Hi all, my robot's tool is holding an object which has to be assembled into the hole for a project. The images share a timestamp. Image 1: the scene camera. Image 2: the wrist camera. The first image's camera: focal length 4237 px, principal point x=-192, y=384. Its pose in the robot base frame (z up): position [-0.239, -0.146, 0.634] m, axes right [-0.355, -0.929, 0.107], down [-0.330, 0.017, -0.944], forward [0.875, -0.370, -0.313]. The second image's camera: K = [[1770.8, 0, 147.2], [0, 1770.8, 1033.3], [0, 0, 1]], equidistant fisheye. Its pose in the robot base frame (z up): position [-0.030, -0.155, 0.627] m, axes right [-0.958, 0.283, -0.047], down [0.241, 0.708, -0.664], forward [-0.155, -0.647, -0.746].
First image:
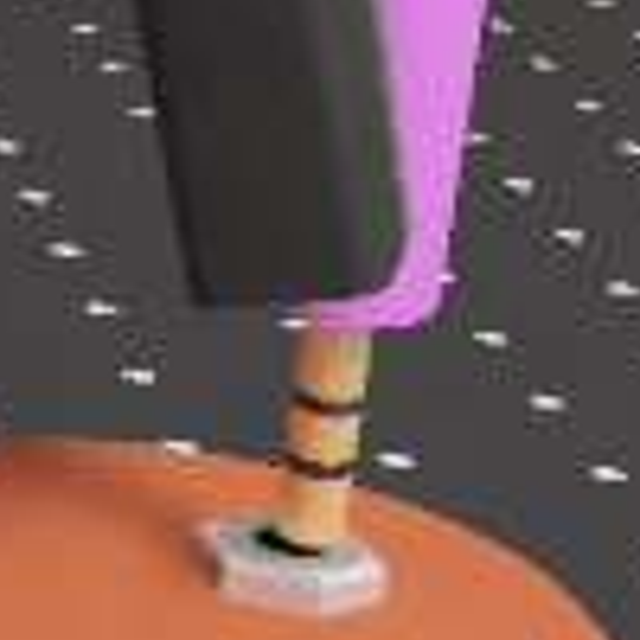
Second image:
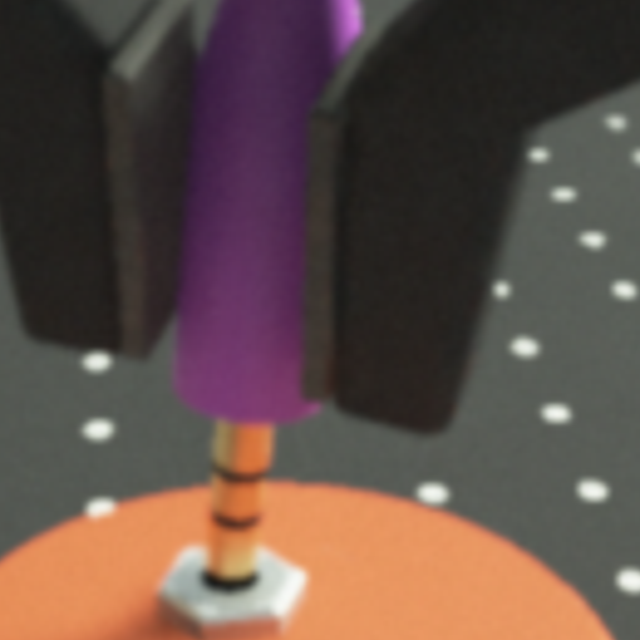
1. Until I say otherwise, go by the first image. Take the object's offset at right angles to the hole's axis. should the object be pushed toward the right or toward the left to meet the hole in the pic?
toward the left

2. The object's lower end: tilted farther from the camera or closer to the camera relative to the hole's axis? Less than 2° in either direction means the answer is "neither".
farther
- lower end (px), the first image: x=307, y=539
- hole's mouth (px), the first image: x=291, y=543
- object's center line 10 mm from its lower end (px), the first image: x=332, y=362
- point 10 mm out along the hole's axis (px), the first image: x=319, y=359
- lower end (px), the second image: x=229, y=567
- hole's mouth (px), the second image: x=229, y=578
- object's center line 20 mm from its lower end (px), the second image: x=257, y=302
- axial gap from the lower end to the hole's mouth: 0.3 mm
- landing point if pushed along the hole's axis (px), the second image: x=229, y=571
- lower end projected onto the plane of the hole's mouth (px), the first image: x=306, y=544
